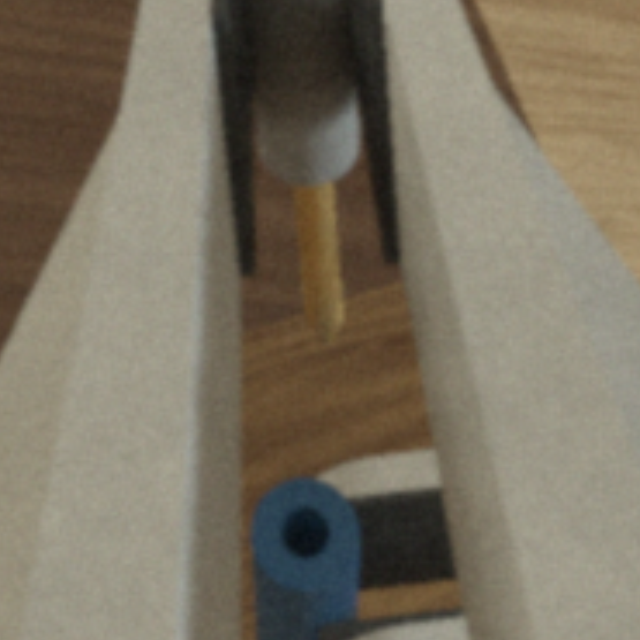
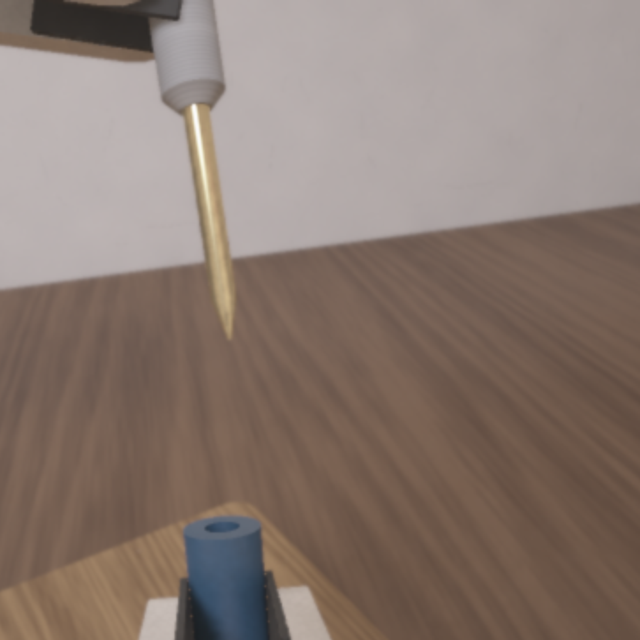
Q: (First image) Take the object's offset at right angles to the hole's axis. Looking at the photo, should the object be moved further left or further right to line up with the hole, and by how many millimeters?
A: Further left, 2.4 mm

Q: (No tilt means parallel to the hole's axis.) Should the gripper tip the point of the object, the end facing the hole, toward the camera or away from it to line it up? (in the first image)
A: Toward the camera

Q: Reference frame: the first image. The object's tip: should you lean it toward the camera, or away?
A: toward

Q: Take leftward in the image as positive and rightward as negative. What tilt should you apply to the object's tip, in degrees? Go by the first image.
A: 3°

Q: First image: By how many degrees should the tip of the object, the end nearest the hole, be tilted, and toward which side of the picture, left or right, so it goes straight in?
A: 3° to the left

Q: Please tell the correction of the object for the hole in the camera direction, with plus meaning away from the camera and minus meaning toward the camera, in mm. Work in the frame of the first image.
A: -3.8 mm

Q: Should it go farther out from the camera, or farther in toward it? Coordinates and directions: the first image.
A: Farther in toward the camera, 3.8 mm.

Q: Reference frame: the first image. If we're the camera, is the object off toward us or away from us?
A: away from us
